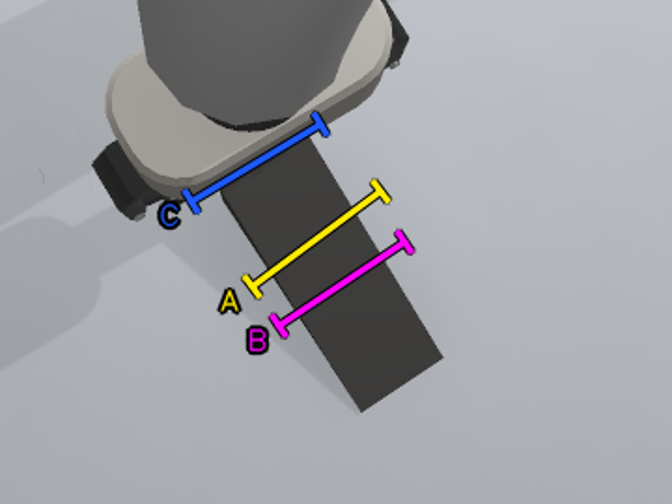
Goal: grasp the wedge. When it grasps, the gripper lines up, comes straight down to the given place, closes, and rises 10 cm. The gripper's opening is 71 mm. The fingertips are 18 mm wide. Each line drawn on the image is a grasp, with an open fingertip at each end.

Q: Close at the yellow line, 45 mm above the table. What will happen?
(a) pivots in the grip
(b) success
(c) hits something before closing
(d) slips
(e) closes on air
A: e
